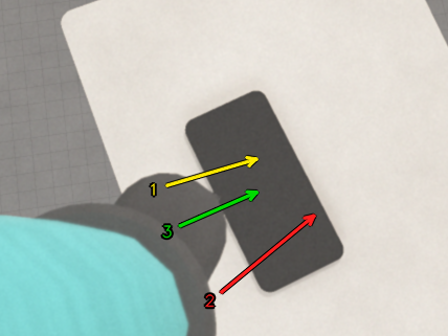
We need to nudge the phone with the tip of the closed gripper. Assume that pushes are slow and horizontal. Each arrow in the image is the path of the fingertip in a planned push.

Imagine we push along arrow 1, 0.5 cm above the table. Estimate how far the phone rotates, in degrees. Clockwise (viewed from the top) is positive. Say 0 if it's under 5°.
32

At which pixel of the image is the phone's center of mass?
(262, 188)

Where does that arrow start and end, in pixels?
From (167, 185) to (256, 159)
